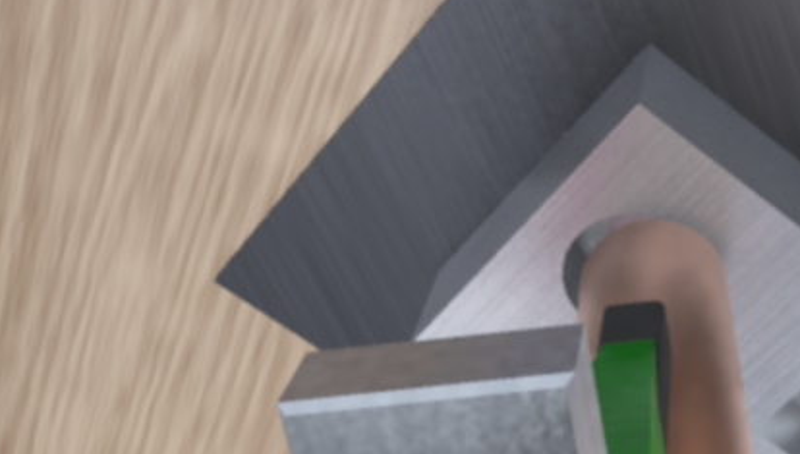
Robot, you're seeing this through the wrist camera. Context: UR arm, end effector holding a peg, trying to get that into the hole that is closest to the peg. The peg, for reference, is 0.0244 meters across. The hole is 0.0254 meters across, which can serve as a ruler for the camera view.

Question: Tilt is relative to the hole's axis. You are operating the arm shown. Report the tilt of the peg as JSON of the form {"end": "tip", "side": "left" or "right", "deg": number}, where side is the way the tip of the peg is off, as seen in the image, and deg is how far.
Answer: {"end": "tip", "side": "left", "deg": 4}
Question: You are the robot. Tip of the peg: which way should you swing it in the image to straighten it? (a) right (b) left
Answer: a
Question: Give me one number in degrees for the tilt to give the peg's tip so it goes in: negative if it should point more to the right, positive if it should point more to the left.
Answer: -4°
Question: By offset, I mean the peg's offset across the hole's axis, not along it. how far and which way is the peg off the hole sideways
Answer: 3 mm right
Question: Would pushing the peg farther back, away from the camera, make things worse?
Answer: No
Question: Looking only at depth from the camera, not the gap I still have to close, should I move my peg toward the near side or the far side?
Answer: Toward the far side.
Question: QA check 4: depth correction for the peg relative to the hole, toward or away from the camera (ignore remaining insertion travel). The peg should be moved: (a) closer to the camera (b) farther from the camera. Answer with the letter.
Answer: b
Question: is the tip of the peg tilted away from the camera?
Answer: yes
